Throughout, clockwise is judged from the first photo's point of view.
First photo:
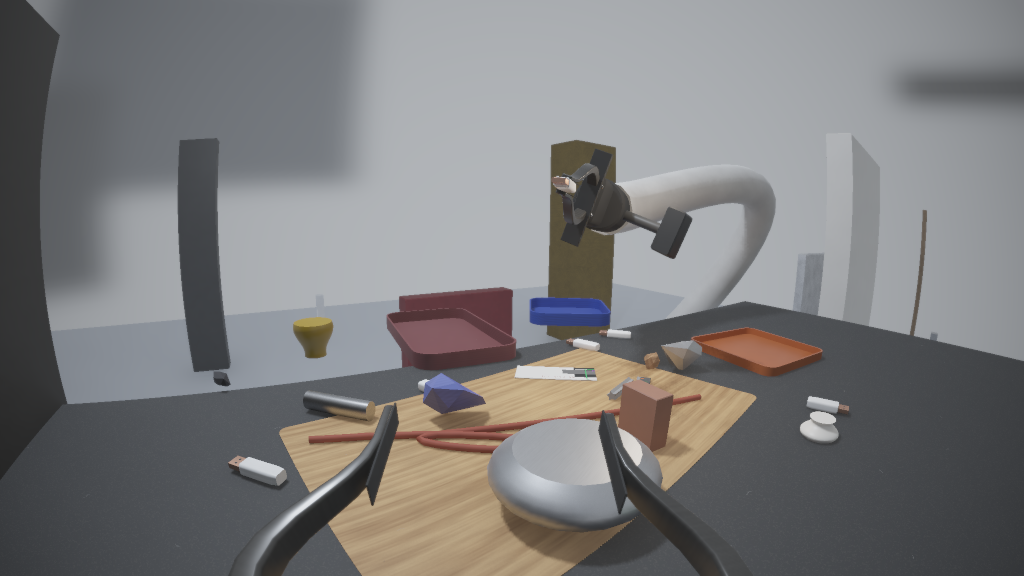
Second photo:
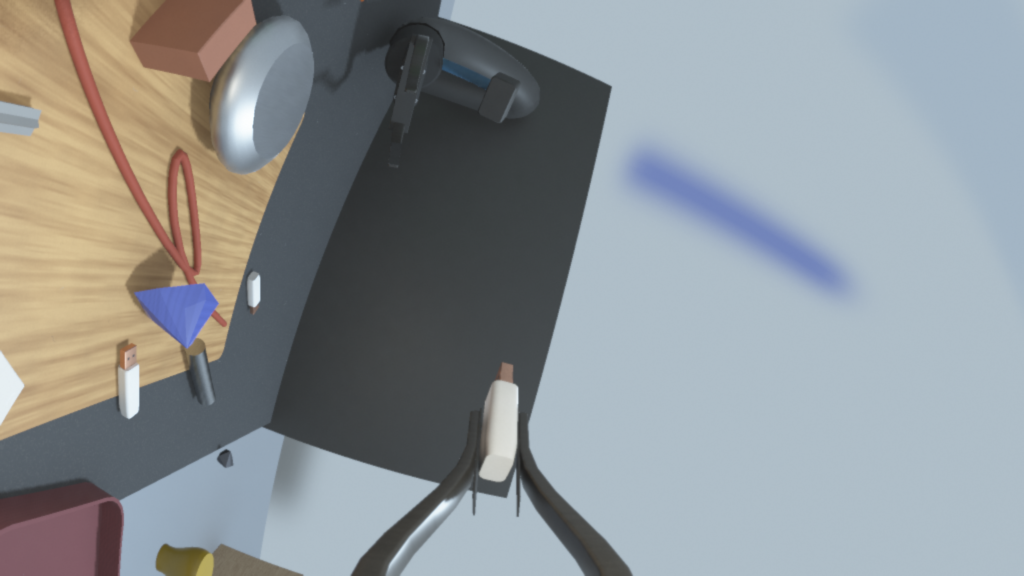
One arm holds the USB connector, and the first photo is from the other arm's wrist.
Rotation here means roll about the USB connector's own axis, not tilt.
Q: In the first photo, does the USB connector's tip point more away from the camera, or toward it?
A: toward
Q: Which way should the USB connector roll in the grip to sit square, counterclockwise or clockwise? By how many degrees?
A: clockwise, 15°
